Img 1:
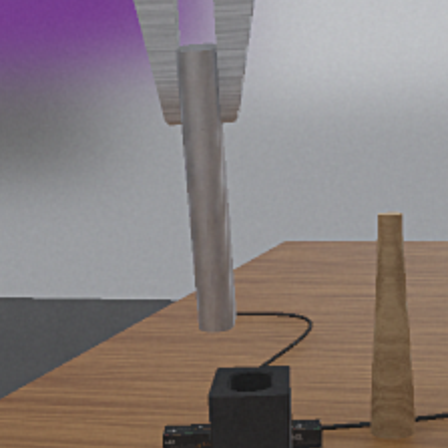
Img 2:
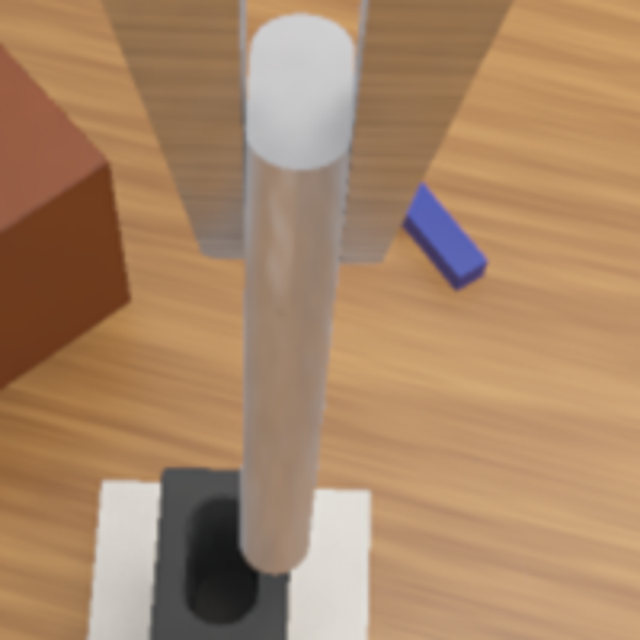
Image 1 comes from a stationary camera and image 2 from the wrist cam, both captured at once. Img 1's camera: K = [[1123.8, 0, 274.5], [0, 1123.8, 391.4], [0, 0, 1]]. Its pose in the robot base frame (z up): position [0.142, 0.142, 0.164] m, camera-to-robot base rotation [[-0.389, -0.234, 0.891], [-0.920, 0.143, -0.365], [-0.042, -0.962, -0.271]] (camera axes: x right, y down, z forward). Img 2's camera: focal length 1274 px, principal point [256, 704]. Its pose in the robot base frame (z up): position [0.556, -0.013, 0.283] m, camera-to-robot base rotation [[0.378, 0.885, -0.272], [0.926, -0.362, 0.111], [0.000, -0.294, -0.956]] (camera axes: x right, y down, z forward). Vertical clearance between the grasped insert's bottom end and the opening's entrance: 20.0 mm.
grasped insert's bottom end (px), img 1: [217, 320]
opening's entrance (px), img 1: [250, 380]
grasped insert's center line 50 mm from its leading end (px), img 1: [205, 163]
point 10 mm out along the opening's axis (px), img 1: [249, 350]
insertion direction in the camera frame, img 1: [0.04, 0.96, 0.27]
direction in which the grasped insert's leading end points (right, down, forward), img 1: [0.05, 0.92, 0.38]
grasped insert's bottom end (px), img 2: [277, 513]
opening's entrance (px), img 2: [222, 558]
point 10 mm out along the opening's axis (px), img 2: [221, 535]
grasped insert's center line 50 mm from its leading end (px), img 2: [288, 306]
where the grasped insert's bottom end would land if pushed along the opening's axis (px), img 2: [275, 562]
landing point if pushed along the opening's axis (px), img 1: [221, 381]

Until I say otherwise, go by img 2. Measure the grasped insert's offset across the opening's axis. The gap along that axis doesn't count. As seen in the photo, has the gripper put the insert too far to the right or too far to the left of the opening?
It has put it too far to the right.

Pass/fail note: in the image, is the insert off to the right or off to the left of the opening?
Off to the right

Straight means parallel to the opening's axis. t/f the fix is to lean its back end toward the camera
true

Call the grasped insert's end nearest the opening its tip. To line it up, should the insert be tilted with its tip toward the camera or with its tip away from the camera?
Tilt it 7° with its tip away from the camera.

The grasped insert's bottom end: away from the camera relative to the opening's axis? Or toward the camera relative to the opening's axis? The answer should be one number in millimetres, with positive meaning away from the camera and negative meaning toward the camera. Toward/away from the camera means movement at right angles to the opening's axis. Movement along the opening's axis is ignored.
-0.8
